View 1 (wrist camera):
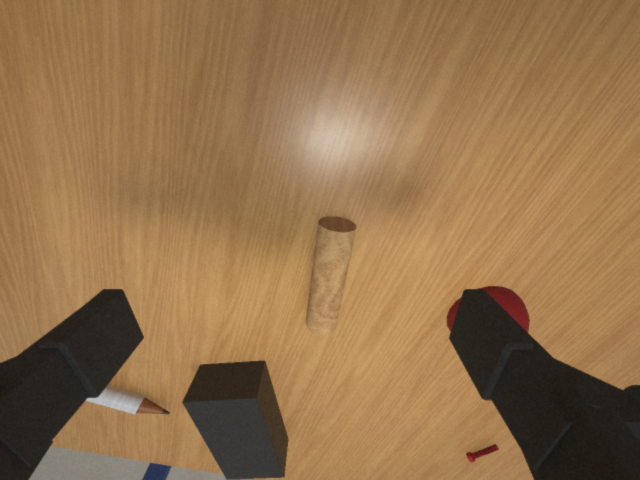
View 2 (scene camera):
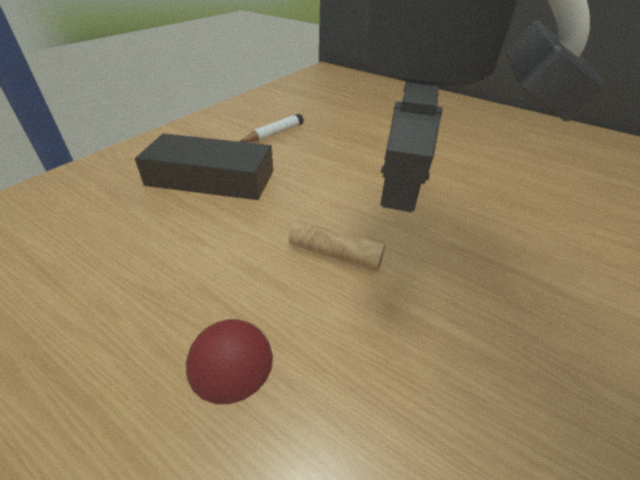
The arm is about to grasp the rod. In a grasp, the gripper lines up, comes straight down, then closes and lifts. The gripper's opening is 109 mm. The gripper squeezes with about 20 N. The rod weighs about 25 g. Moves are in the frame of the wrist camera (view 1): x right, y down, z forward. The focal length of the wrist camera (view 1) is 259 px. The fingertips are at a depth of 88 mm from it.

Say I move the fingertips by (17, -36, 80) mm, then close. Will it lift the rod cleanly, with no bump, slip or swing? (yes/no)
yes

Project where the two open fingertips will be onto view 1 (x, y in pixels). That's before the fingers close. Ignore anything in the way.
(249, 224) and (416, 223)
